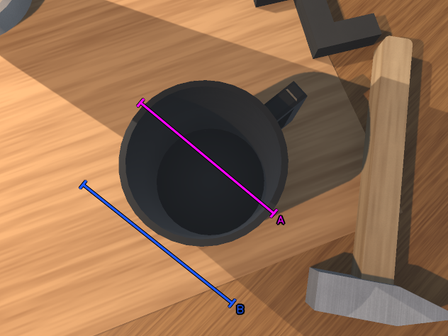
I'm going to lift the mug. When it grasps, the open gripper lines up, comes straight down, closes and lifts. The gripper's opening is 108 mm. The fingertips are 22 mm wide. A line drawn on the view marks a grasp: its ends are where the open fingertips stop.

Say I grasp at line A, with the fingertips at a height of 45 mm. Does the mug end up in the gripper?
Yes.
